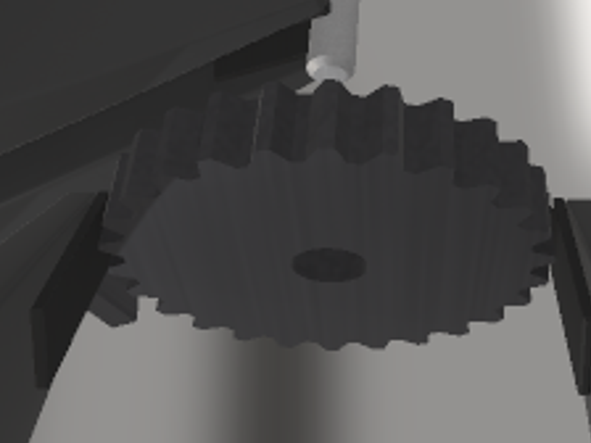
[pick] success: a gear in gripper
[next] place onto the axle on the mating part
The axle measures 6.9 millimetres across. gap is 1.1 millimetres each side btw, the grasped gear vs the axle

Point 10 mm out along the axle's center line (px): (324, 138)
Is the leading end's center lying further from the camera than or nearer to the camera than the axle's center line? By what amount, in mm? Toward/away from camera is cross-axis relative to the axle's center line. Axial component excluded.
3 mm nearer
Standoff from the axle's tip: 20 mm
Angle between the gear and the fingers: 31 degrees
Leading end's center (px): (334, 201)
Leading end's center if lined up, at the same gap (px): (318, 211)
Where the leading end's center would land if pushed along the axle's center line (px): (344, 65)
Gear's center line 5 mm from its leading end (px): (331, 240)
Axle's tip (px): (330, 75)
